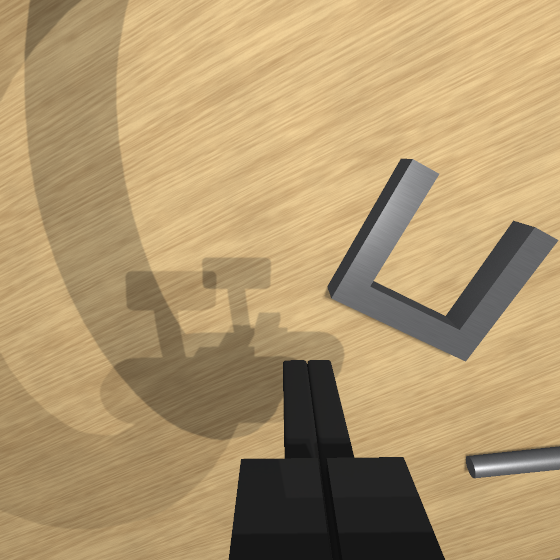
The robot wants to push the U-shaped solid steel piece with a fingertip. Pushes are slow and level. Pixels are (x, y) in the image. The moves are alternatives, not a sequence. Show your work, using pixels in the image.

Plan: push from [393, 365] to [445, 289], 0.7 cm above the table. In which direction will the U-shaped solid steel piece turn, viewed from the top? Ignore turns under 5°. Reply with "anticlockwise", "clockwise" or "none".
Center of mass: [426, 278]
Looking along the push, its line passes 2.7 cm right of the center of mass.
Pushing on the right turns it counterclockwise.
Answer: anticlockwise

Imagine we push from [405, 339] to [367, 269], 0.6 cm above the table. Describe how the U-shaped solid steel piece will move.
Center of mass: [426, 278]
Looking along the push, its line passes 4.1 cm left of the center of mass.
Pushing on the left turns it clockwise.
Answer: It slides, and turns clockwise by about 20° (seen from above).

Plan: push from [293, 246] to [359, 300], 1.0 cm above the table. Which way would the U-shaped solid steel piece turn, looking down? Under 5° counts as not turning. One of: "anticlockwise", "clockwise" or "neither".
Center of mass: [426, 278]
Looking along the push, its line passes 5.4 cm right of the center of mass.
Pushing on the right turns it counterclockwise.
Answer: anticlockwise

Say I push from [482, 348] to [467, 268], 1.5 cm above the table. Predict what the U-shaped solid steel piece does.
Center of mass: [426, 278]
Looking along the push, its line passes 3.6 cm right of the center of mass.
Pushing on the right turns it counterclockwise.
Answer: It slides, and turns counterclockwise by about 20° (seen from above).

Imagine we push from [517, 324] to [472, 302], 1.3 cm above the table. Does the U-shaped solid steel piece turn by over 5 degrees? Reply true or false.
Center of mass: [426, 278]
Looking along the push, its line passes 0.1 cm left of the center of mass.
That leaves almost no lever to turn it.
Answer: false

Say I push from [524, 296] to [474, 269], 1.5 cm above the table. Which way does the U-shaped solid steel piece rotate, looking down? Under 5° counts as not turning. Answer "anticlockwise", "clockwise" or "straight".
Center of mass: [426, 278]
Looking along the push, its line passes 2.6 cm right of the center of mass.
Pushing on the right turns it counterclockwise.
Answer: anticlockwise
